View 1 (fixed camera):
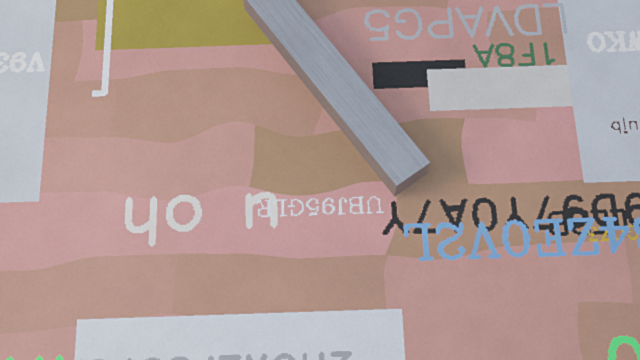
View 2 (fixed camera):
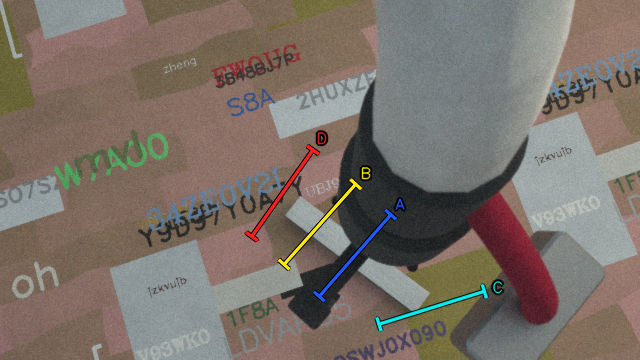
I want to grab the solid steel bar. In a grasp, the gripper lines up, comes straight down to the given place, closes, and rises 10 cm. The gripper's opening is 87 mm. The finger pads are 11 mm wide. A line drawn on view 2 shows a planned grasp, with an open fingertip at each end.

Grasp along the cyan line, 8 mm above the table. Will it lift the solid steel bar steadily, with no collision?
No.
